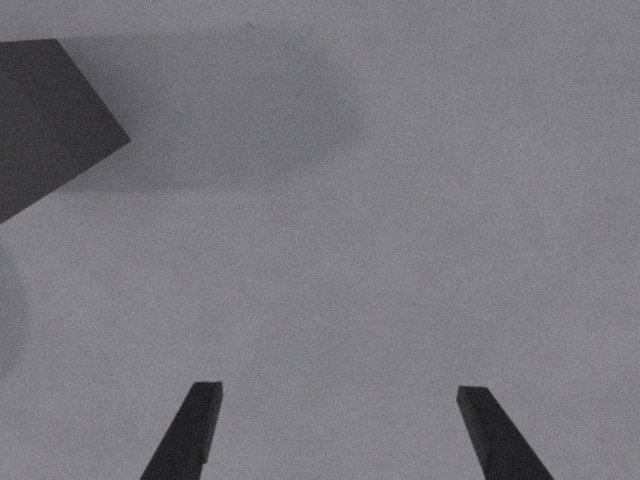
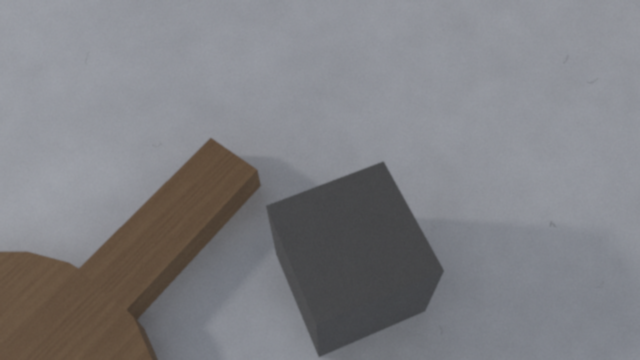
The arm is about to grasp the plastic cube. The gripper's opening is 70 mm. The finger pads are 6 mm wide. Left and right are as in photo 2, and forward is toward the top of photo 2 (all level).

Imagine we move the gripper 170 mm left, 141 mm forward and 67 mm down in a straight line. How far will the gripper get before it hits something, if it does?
About 162 mm
